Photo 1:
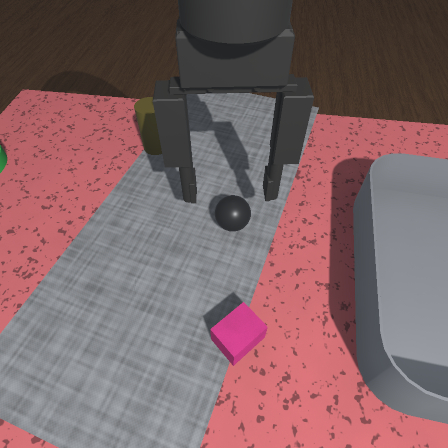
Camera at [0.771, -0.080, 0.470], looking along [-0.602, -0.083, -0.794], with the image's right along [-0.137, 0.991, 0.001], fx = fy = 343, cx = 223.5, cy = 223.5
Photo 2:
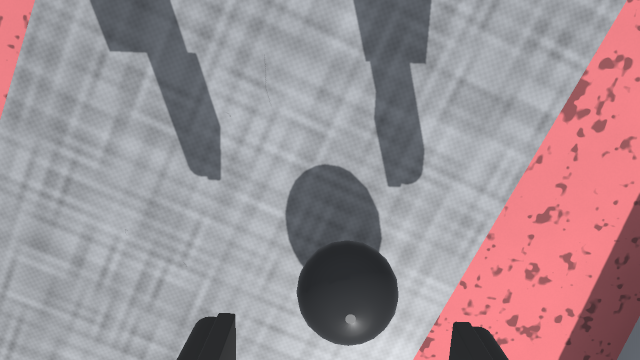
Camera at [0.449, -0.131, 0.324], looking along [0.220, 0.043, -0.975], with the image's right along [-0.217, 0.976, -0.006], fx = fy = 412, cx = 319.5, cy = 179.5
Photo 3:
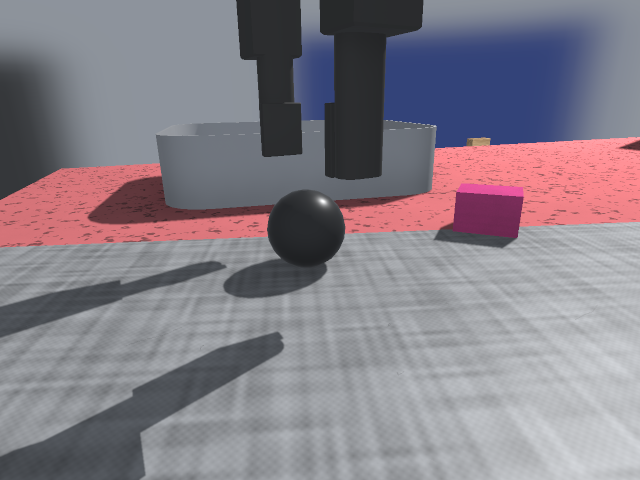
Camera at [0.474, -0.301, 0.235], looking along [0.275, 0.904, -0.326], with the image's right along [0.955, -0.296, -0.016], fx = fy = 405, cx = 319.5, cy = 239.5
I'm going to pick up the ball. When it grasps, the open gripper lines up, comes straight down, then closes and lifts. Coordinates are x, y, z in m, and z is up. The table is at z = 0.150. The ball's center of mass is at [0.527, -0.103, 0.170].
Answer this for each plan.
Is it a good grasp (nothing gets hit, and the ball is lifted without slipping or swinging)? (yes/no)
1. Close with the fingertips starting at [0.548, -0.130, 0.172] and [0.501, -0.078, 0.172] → yes
